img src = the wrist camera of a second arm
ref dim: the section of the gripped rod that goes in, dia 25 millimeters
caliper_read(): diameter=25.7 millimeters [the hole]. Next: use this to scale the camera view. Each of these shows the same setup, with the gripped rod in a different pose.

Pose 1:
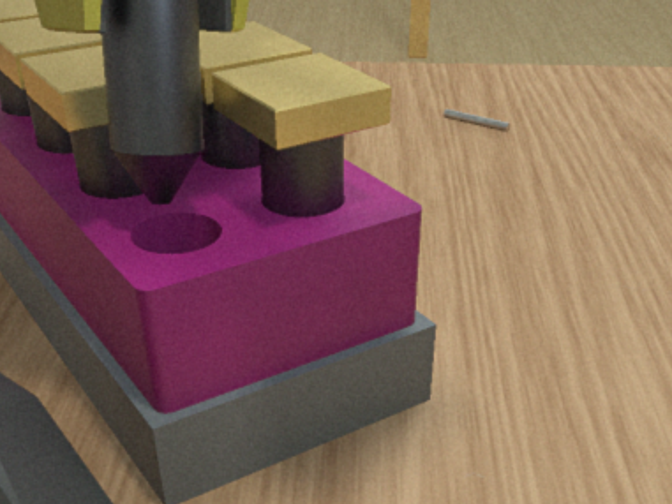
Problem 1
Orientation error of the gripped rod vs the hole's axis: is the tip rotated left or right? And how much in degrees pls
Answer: 4 deg left

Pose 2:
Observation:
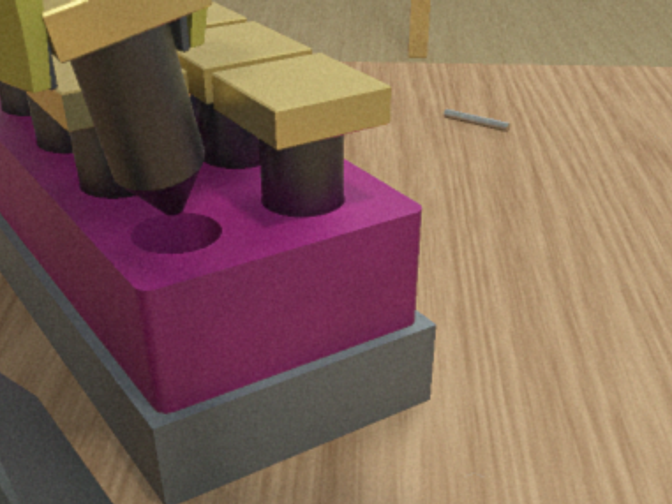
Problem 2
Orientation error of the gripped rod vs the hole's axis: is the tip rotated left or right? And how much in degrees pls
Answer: 9 deg right

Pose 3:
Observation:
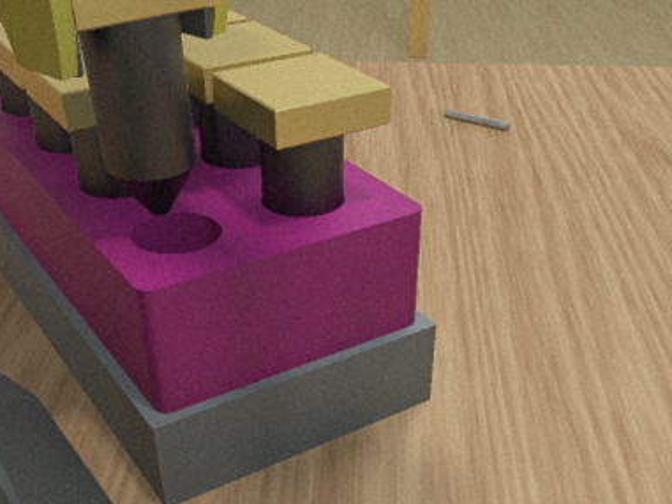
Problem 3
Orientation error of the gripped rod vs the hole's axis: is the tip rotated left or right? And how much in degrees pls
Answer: 2 deg right
